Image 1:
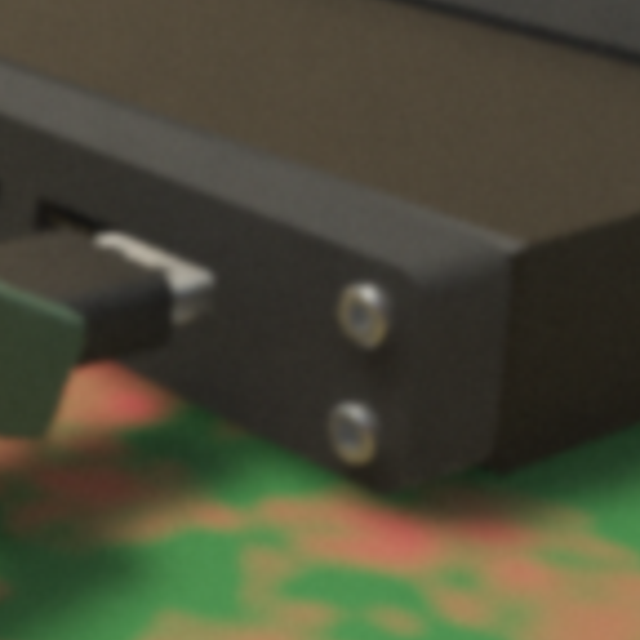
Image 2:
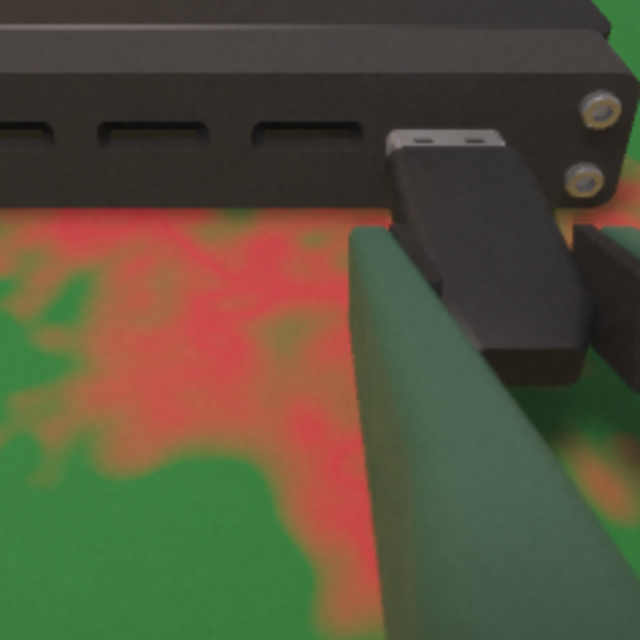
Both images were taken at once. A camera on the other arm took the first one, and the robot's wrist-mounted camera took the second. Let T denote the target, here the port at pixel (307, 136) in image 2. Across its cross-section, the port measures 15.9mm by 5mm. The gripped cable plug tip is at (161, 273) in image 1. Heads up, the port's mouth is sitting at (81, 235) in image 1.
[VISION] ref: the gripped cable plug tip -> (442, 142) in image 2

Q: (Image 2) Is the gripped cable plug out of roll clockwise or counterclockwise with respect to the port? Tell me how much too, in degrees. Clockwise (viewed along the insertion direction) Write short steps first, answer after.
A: Across its tip, its midline runs from (386, 142) to (499, 142)
Matched to the port, that would run from (386, 142) to (499, 142)
So it's rolled about 0°
So: 0°
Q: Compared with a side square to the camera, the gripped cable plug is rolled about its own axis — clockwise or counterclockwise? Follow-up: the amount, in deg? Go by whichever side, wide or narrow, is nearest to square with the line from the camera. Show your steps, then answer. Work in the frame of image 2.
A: Across its tip, its midline runs from (386, 142) to (499, 142)
Square to the camera, that would run from (388, 160) to (498, 124)
So it's rolled about 22° clockwise
So: 22° clockwise
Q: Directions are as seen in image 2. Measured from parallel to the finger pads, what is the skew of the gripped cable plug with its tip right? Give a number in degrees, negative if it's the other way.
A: 0
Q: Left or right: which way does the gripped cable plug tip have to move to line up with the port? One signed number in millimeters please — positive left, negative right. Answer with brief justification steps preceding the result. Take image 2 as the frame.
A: Tip at (442, 142), port at (307, 136)
Gap along the axis ≈ 5.4 mm
Pushed straight in, it lands at (435, 121)
Its miss has a component of 127.4 px right
Scale that way ≈ 7.13 px/mm
Offset = 127.4 / 7.13 = 17.9 mm
So: 17.9
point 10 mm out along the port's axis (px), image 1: (11, 252)
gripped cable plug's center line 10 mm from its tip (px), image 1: (86, 293)
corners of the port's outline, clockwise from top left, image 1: (35, 193), (132, 235), (130, 279), (33, 236)
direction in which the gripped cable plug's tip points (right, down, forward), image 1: [0.81, -0.13, 0.57]
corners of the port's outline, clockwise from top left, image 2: (251, 121), (364, 121), (362, 150), (251, 150)
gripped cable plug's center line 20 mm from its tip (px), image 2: (477, 239)
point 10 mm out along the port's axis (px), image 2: (312, 178)
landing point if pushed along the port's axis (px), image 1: (199, 264)
